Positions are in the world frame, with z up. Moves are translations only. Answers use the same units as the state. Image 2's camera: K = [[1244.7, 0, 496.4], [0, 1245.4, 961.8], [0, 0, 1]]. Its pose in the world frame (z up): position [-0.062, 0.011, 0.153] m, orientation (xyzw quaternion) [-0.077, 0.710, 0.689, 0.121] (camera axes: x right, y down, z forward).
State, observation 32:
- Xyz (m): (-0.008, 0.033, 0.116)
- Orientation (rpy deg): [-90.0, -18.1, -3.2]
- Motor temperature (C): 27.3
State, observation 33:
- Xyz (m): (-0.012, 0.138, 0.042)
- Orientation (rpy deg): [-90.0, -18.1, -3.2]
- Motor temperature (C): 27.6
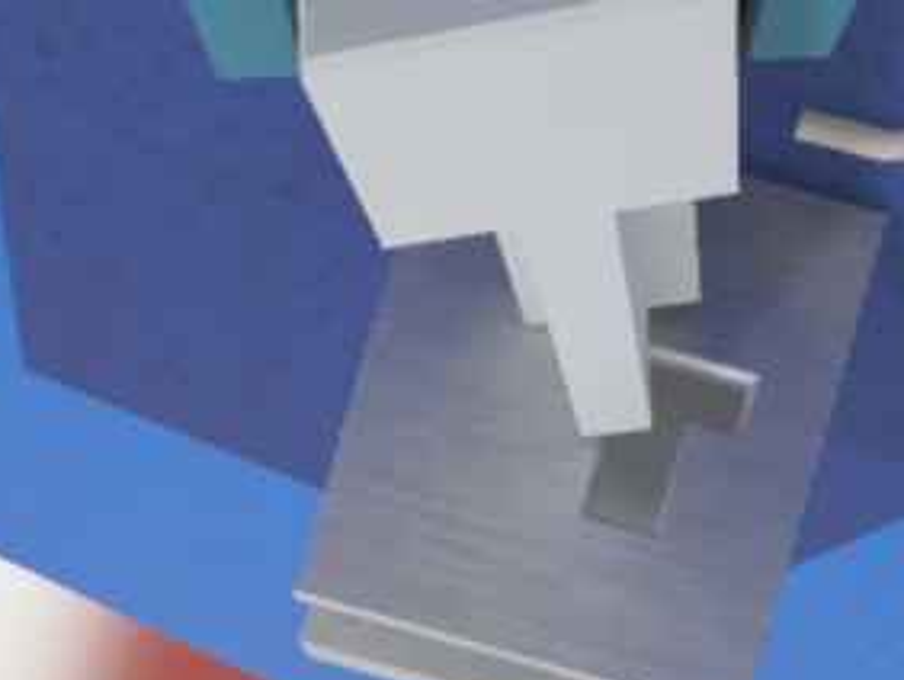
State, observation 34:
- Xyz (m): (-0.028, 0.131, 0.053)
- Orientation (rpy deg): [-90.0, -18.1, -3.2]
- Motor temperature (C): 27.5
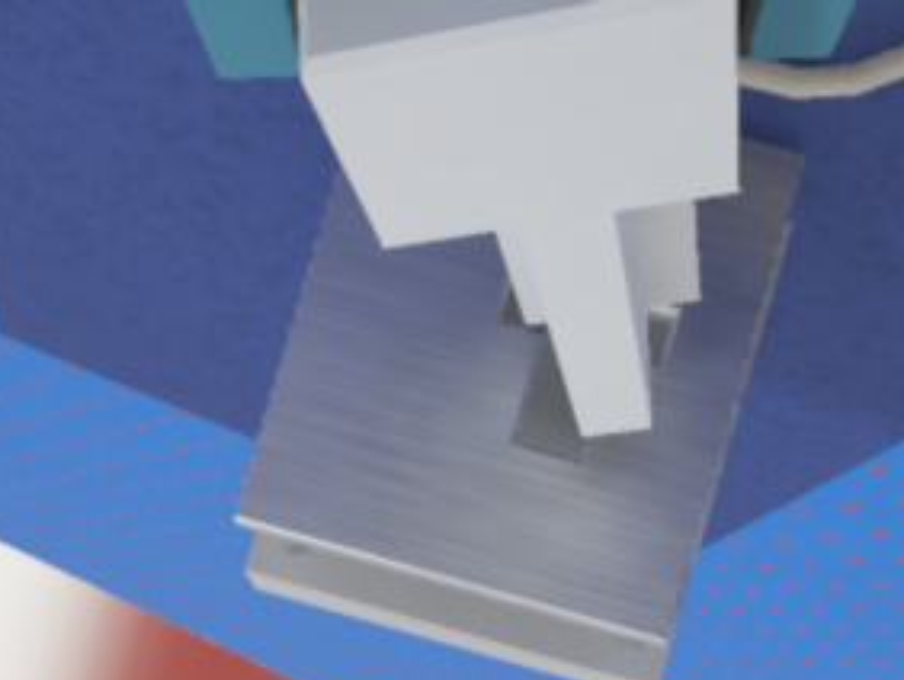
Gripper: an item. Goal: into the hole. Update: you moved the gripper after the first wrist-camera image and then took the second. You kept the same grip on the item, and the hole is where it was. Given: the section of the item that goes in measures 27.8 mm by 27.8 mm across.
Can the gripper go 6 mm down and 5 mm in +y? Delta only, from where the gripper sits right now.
(0.000, 0.005, -0.006)
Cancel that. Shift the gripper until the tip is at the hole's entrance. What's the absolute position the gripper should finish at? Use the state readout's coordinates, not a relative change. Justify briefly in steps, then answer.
Now at (-0.028, 0.131, 0.053)
Move by (0.007, 0.010, 0.000)
x: -0.028 + 0.007 = -0.021
y: 0.131 + 0.010 = 0.141
z: 0.053 + 0.000 = 0.053
Final answer: (-0.021, 0.141, 0.053)
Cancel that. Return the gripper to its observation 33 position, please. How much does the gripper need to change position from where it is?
(0.016, 0.007, -0.011)
